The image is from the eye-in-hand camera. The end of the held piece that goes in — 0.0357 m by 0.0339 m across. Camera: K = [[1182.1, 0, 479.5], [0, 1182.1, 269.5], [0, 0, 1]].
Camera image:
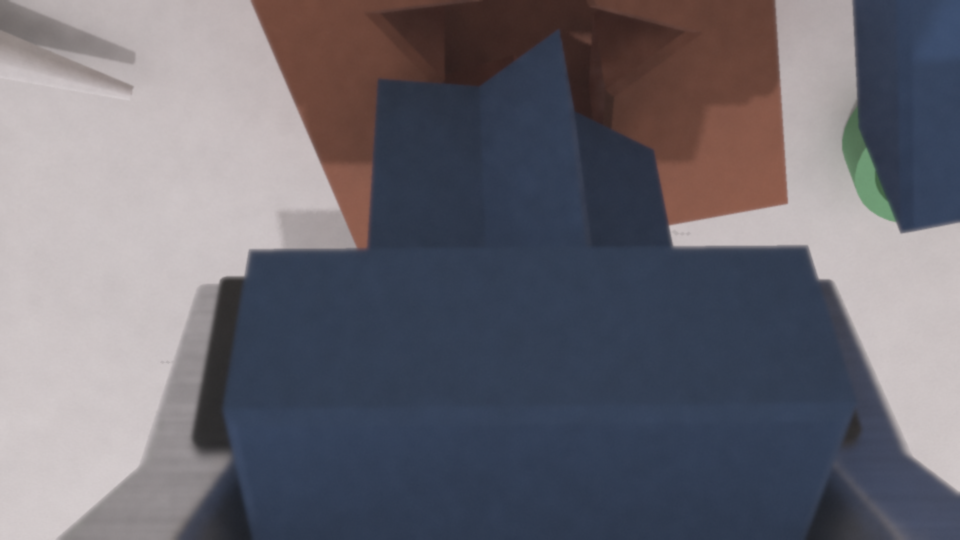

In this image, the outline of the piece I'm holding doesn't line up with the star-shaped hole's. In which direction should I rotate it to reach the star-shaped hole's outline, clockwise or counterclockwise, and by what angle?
Counterclockwise, 14°.

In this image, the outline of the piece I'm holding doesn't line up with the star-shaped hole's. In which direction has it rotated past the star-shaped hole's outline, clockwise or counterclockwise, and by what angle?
Clockwise, 14°.

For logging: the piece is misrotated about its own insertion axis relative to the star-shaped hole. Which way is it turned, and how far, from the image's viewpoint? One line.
clockwise 14 degrees

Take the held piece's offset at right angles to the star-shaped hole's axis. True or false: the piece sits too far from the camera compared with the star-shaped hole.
True

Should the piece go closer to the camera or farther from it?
Closer

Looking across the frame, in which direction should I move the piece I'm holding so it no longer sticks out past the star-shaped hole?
To the right.
